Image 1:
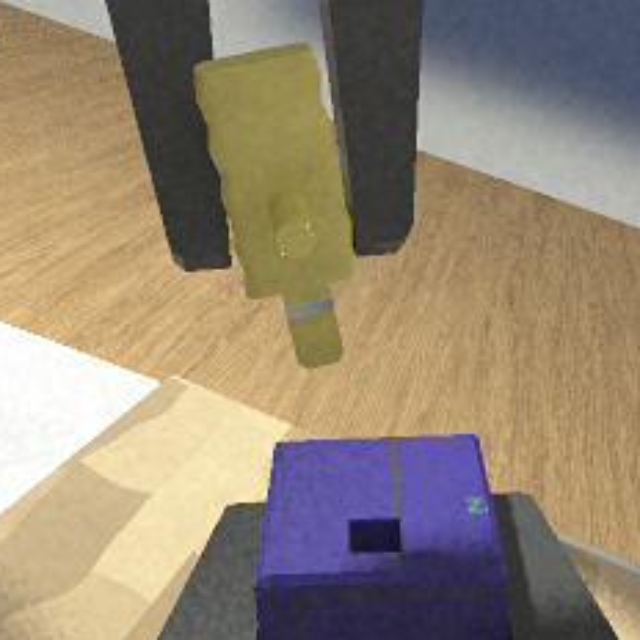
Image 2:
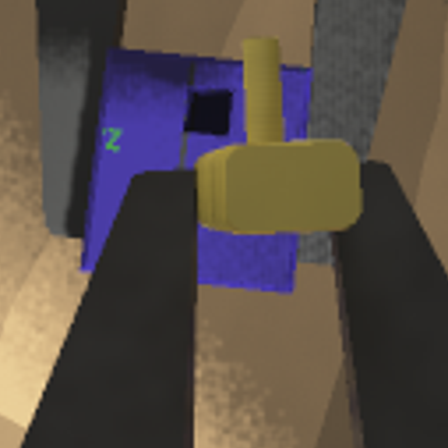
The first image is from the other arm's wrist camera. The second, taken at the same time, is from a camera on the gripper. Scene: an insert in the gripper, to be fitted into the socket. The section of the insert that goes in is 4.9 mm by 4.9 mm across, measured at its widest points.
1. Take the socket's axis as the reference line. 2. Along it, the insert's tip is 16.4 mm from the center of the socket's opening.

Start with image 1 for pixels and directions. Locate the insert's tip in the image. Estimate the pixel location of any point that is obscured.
(320,358)
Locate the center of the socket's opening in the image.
(375,535)
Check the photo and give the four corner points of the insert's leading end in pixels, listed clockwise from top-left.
(303,355), (335,347), (339,362), (306,370)
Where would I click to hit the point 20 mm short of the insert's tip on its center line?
(280,182)
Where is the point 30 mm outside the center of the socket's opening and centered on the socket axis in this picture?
(365,270)
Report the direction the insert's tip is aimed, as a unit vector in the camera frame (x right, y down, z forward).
[0.17, 0.91, 0.37]
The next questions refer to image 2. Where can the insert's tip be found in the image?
(240,189)
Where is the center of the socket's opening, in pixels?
(207,110)
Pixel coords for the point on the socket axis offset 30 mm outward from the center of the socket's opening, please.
(195,86)
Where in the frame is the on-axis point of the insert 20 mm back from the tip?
(269,187)
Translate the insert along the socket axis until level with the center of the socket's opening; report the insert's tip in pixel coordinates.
(243,191)
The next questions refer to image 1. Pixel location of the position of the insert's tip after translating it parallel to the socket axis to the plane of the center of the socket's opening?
(328,487)
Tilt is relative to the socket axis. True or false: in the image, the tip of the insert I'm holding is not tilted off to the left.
True
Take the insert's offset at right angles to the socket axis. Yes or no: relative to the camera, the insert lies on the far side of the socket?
Yes
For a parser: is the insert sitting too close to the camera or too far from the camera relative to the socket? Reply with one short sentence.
It is too far from the camera.
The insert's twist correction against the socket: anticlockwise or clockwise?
The twist correction is clockwise.
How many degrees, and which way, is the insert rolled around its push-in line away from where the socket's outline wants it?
8° counterclockwise.
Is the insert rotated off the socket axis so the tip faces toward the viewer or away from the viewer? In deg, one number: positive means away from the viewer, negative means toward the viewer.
0
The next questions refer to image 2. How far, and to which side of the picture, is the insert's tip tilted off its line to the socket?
8° to the left
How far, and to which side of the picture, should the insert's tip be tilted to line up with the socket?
8° to the right
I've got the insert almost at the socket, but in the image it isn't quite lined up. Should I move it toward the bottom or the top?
top
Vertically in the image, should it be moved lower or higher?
Higher
